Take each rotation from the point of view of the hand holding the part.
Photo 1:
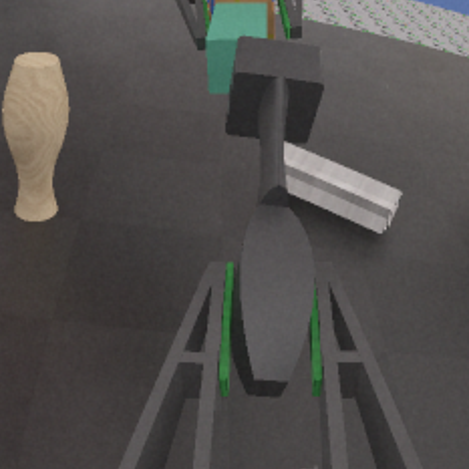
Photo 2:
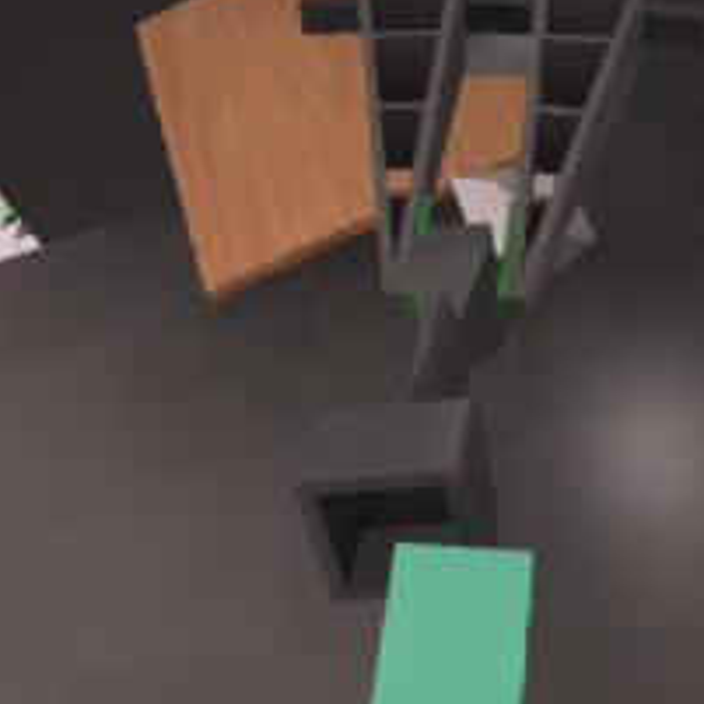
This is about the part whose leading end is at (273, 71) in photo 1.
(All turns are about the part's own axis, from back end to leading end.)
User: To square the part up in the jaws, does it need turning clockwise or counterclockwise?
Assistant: counterclockwise
